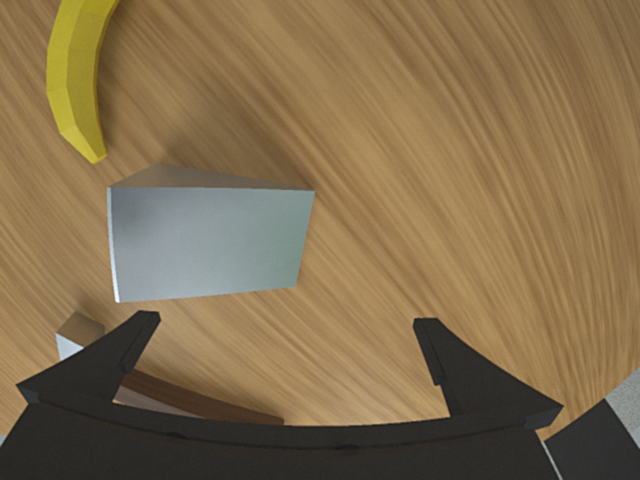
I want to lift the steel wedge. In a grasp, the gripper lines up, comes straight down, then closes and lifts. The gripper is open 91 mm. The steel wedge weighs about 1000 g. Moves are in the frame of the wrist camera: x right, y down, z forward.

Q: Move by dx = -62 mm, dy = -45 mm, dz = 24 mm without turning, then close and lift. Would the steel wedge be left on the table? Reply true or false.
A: true
